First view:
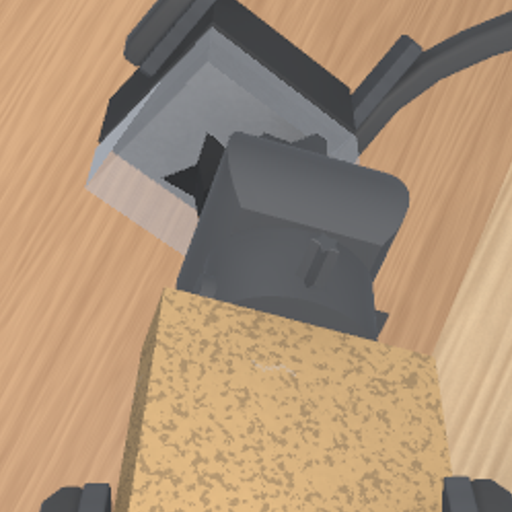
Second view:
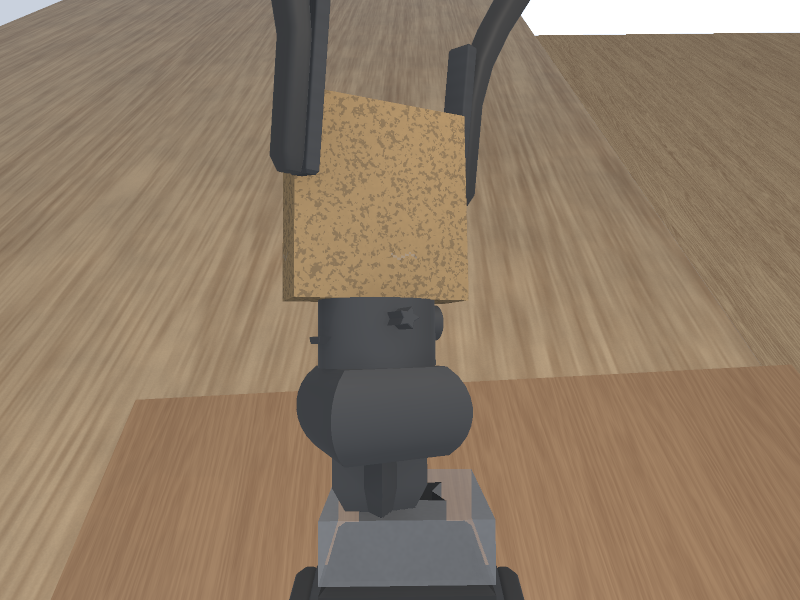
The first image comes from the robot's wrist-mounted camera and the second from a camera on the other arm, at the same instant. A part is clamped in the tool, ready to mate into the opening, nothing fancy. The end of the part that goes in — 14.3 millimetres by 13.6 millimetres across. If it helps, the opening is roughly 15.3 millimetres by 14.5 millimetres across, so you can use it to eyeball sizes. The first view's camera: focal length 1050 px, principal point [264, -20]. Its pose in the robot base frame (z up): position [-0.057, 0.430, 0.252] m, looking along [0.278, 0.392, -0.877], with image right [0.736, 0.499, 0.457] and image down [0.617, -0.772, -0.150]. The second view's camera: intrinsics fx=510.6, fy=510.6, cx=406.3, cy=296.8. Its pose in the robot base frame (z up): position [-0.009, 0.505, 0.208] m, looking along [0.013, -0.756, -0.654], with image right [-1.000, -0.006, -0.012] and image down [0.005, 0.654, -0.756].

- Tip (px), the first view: [290, 162]
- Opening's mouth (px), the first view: [222, 182]
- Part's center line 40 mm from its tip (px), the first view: [287, 421]
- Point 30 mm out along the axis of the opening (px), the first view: [209, 354]
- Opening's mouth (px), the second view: [405, 491]
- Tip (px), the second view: [379, 505]
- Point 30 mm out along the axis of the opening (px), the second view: [405, 315]
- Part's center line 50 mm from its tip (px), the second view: [376, 187]
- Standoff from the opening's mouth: 1 mm
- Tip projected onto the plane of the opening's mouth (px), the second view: [379, 510]
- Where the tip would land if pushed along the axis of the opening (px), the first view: [290, 159]
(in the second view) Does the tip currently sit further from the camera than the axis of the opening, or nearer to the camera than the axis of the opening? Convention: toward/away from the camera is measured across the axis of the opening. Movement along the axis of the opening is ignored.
Nearer
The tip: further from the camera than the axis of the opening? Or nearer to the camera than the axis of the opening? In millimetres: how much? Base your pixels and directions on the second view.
Nearer, 9 mm
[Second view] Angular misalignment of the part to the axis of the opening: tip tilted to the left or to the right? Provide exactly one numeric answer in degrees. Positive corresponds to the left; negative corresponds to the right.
0
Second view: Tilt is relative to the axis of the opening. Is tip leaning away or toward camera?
toward
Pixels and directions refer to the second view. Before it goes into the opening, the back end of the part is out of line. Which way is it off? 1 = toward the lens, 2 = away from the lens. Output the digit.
2
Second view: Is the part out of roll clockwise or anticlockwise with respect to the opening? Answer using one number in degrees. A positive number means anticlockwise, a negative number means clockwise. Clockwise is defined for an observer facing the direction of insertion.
23
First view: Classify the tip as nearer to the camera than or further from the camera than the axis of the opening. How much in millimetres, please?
Nearer, 4 mm
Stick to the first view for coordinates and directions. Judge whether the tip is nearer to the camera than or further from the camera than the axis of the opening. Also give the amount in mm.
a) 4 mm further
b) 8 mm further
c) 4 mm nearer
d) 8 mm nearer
c
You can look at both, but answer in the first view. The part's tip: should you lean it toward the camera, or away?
away
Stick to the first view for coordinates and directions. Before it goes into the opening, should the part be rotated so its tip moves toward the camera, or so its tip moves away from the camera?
It should be rotated so its tip moves away from the camera.
